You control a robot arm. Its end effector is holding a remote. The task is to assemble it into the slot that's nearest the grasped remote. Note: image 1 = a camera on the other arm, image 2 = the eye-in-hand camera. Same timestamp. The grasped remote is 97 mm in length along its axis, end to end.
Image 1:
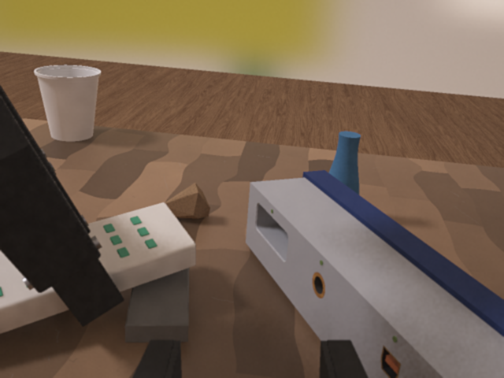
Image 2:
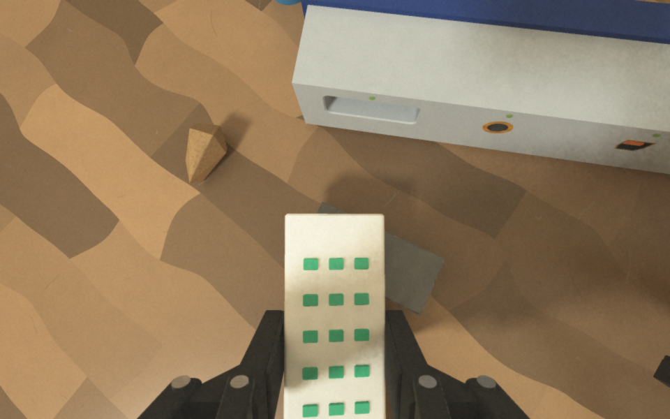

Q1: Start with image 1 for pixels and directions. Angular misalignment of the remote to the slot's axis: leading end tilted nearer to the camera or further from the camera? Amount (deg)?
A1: further, 4.9°

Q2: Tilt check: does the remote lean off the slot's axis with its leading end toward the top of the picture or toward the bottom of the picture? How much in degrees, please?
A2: up, 10.4°

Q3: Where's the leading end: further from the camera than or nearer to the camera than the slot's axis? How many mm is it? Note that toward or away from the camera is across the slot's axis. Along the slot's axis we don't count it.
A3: further, 6 mm

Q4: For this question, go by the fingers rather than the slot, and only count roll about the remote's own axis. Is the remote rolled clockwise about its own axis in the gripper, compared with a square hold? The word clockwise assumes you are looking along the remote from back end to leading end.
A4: yes

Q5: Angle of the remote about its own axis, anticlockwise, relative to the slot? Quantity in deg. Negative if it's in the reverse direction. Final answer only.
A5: -10.6

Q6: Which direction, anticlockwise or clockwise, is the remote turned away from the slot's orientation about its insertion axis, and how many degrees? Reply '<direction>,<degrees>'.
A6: clockwise,10.6
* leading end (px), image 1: [179, 232]
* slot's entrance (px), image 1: [270, 231]
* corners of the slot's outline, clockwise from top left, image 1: [257, 202], [288, 235], [285, 262], [255, 227]
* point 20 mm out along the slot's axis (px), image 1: [230, 236]
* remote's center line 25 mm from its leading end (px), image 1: [126, 249]
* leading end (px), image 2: [334, 214]
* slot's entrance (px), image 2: [370, 110]
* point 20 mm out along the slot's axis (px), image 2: [362, 160]
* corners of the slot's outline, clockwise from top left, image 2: [323, 95], [421, 108], [414, 124], [326, 112]
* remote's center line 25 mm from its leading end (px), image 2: [334, 284]
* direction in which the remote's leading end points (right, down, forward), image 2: [0.00, -1.00, 0.05]
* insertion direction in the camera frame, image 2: [0.17, -0.97, 0.16]
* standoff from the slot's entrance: 42 mm
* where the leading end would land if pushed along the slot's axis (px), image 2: [352, 107]
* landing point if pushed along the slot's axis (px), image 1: [264, 222]
